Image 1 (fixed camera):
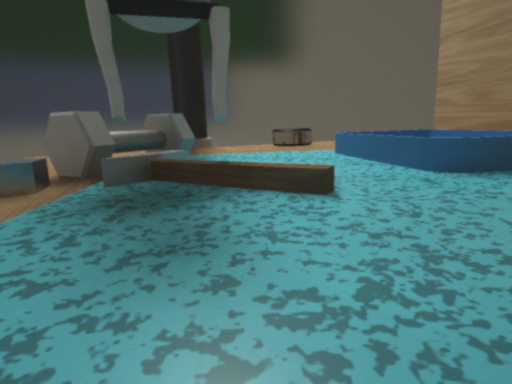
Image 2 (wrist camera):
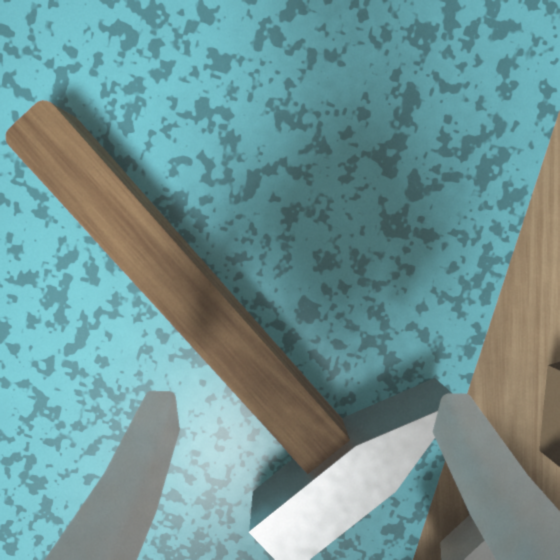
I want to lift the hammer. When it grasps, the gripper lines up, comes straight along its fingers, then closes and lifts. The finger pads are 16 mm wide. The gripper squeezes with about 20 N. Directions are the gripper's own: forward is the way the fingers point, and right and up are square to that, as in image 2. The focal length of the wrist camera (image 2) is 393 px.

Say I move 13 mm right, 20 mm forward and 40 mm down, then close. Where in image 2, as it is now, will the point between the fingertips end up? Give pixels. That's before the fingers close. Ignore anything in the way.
[333, 453]

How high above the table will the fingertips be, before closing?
20 mm

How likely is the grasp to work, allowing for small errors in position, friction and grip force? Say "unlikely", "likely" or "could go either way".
could go either way
